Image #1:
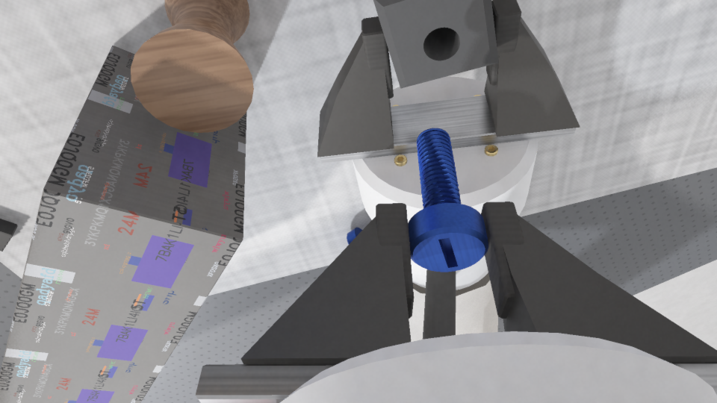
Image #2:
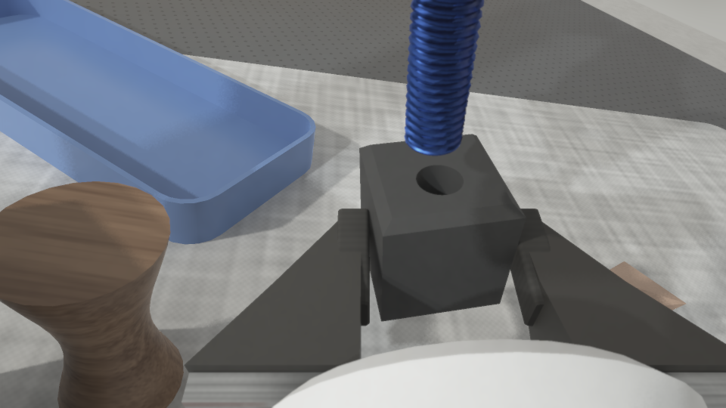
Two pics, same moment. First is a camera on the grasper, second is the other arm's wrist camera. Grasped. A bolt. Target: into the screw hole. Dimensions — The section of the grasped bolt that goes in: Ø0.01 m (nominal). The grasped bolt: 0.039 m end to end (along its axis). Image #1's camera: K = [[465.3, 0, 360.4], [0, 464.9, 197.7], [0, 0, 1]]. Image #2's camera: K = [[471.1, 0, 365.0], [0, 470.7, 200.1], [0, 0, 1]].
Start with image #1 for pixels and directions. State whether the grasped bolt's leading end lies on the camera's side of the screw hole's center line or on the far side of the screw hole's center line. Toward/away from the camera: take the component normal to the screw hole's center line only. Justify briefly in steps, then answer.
Image #1: tip at x=433, y=139, screw hole at x=441, y=44
Image #2: tip at x=432, y=139, screw hole at x=439, y=179
Let g be the gap along the axis, d the offset away from image #1's camera, and s the offset to the right in image #1
s ≈ -7.2 mm
In image #1 it looks 25.2 mm out along the axis: 0.51 g + 0.86 d + 0.04 s = 25.2
In image #2 it looks 6.7 mm out along the axis: 0.77 g - 0.6 d + 0.19 s = 6.7
Solving: g = 23.0 mm, d = 16.0 mm
Answer: far side
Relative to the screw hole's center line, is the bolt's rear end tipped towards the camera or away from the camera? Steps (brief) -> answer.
Tip at x=433, y=139
30 mm back along its center line: x=444, y=222
If it were straight, that would be at x=444, y=219
The difference has a component of 3.0 px away from the camera
At about 2.51 px/mm, that's 3.0 / 2.51 = 1.2 mm
Its rear end leans asin(1.2 / 30) = 2° that way, so its tip points towards the camera
Answer: away
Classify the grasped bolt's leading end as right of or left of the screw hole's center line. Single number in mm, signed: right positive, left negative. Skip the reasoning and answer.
-7.2
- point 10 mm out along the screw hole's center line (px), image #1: x=445, y=63
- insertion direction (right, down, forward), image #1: [0.01, -0.74, 0.67]
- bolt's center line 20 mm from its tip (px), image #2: x=444, y=25
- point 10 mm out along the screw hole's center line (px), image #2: x=444, y=143
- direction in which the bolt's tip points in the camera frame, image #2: [0.02, 0.71, 0.70]
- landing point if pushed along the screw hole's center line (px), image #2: x=423, y=232
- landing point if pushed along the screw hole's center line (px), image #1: x=426, y=93
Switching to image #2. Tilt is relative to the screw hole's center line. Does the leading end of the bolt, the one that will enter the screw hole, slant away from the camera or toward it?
away
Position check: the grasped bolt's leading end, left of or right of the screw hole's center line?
left
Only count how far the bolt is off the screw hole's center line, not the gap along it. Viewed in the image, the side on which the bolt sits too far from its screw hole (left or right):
Left
